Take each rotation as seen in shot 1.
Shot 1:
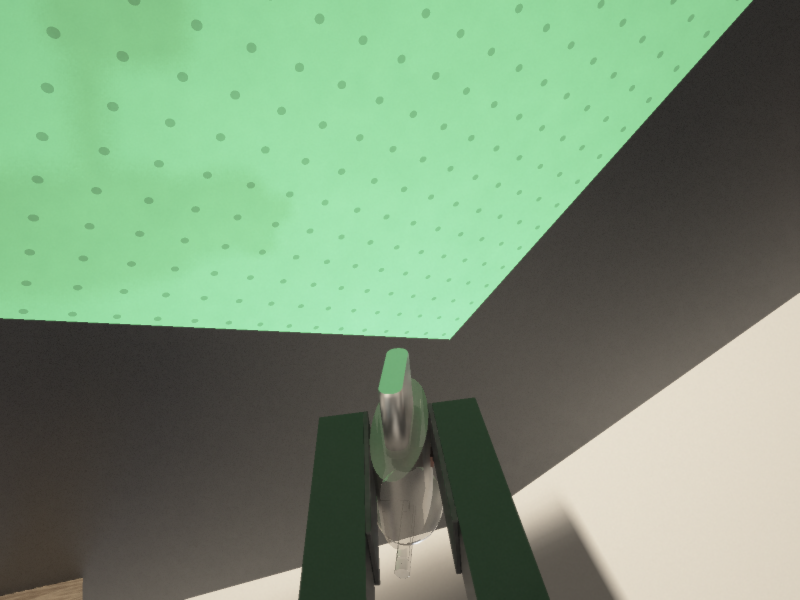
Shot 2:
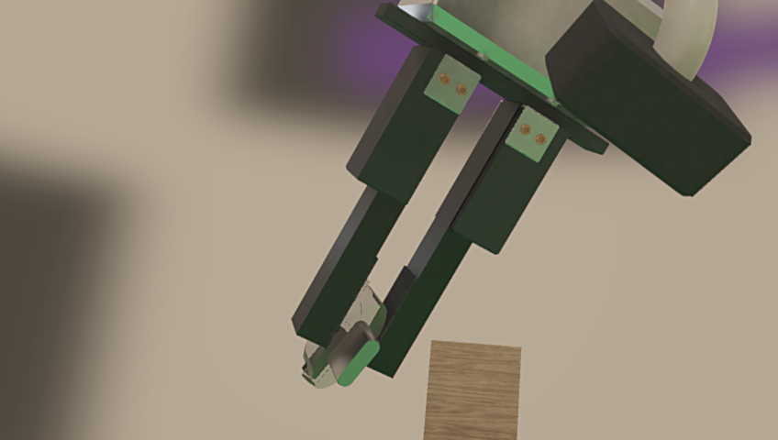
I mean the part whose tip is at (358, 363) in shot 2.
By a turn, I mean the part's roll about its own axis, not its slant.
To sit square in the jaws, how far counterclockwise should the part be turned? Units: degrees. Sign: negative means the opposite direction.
+11

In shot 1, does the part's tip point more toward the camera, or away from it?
Toward

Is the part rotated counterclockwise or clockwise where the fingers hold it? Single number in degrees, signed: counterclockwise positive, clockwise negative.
-11
